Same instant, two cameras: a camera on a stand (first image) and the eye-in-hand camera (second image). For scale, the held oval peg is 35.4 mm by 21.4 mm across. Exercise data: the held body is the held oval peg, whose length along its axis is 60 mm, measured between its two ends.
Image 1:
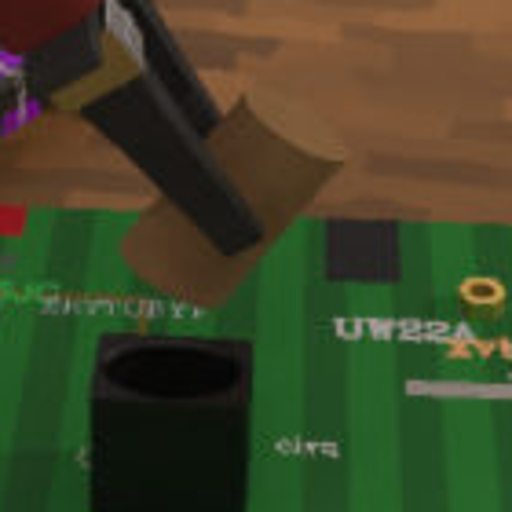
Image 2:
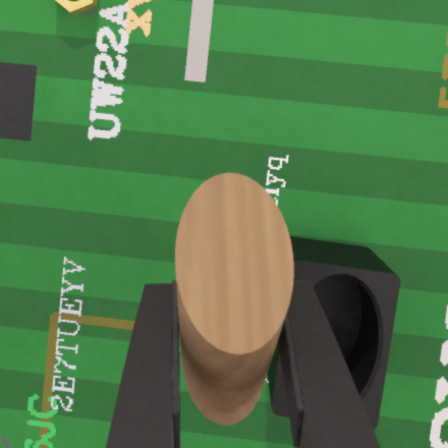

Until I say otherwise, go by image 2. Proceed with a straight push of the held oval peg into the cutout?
Not yet. Swing the held oval peg's rear end 8.8° left and 33.2° away from the camera, pivoting on its tip. Turn it 10.3° clockwise, as seen from its rear end. Shift the held oval peg 28.3 mm right and 6.5 mm away from the camera. Then guide it straight in.
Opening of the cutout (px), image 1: (172, 368)
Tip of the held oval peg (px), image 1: (171, 272)
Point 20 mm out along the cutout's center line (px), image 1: (172, 307)
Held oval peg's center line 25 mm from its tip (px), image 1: (223, 212)
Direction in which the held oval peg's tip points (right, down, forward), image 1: [-0.58, 0.74, 0.34]
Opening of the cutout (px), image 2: (335, 345)
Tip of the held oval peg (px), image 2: (223, 352)
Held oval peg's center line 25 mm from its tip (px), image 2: (227, 319)
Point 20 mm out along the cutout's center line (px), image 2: (346, 371)
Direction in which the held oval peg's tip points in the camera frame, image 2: [0.02, 0.50, 0.87]
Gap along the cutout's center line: 10.0 mm
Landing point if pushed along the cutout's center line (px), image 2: (224, 340)
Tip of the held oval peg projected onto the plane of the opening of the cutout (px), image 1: (171, 302)
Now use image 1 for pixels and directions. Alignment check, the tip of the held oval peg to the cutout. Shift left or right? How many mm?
Right, 0.5 mm
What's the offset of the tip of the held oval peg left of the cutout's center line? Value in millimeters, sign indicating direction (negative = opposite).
0.5
